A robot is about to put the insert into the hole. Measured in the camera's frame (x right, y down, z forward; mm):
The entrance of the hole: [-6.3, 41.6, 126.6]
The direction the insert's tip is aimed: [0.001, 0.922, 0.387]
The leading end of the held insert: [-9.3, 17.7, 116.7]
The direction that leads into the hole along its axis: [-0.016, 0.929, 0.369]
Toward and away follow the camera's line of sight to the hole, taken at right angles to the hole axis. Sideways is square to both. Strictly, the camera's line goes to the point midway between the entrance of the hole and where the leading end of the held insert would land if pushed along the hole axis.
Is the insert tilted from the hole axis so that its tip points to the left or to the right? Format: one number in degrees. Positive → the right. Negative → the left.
+1
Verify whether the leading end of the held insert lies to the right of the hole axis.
No
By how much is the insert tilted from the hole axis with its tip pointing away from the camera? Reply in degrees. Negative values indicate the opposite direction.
+1
